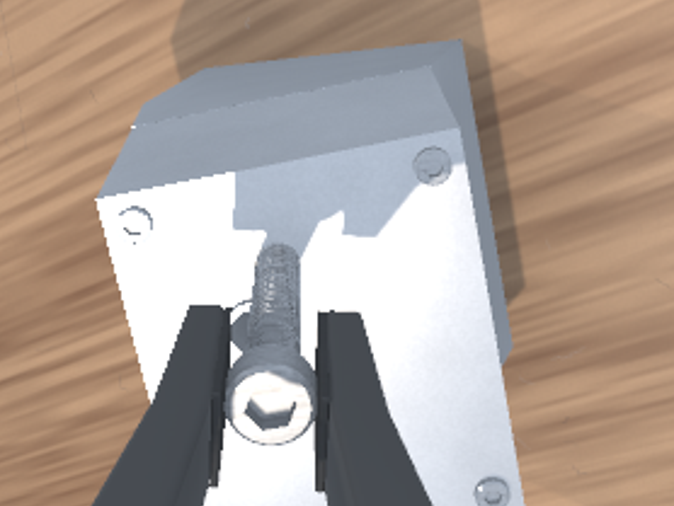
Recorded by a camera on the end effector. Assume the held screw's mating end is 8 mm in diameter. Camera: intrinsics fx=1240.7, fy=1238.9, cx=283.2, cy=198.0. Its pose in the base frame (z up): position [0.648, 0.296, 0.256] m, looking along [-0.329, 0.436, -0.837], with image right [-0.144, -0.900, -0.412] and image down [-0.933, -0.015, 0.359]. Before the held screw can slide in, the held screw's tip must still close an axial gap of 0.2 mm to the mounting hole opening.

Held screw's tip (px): (277, 263)
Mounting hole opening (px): (256, 333)
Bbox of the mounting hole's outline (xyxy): [230, 309, 282, 356]
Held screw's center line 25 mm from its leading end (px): (274, 326)
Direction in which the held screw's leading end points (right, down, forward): [0.01, -0.33, 0.94]
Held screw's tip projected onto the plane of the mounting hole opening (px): (277, 262)
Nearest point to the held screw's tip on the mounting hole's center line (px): (256, 334)

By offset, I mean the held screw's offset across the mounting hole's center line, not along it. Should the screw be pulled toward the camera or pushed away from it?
pushed

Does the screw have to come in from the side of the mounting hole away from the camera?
No

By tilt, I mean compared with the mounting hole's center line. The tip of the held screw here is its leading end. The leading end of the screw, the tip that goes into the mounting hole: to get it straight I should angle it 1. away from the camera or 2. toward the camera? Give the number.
1

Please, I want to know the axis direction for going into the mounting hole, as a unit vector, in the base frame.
[-0.03, 0.41, -0.91]

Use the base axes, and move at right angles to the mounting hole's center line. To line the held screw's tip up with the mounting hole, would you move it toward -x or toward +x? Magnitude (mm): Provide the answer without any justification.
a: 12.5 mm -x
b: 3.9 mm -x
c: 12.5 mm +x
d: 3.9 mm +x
a

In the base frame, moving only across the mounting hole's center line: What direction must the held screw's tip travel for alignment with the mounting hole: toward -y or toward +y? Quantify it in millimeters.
5.0 mm +y

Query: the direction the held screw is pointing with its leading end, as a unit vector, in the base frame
[0.00, 0.40, -0.92]

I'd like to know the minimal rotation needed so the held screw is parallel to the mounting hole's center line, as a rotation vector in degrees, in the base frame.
[0, 1, 1]
